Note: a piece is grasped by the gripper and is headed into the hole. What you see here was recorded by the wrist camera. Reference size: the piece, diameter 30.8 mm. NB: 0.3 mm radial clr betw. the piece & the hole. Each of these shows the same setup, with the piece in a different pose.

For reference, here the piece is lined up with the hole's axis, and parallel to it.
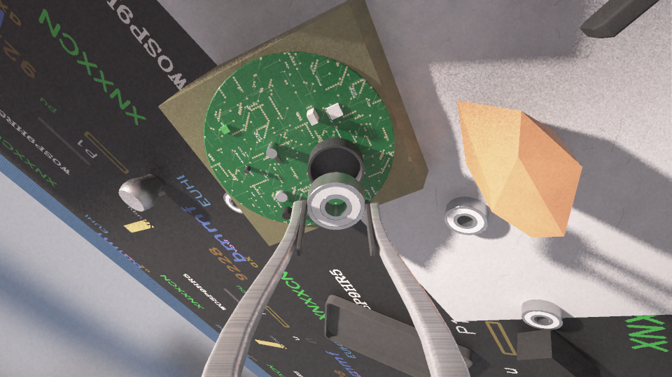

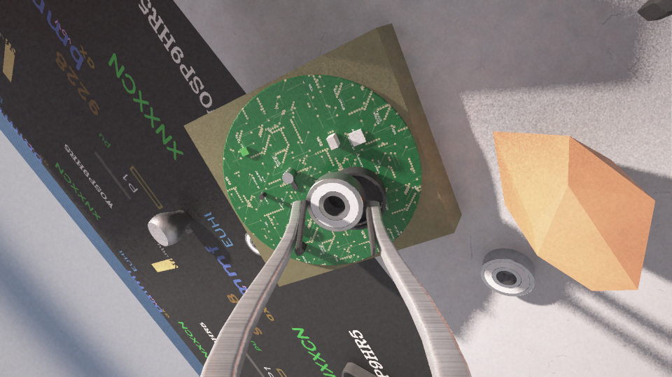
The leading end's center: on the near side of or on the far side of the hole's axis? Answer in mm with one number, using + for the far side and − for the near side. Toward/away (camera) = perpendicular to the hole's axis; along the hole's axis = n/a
-2
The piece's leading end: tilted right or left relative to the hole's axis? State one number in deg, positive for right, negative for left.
5
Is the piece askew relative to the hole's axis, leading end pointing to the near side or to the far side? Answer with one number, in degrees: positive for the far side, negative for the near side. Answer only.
-2
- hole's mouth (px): [354, 202]
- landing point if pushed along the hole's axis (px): [339, 195]
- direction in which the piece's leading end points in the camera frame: [0.22, -0.37, 0.90]
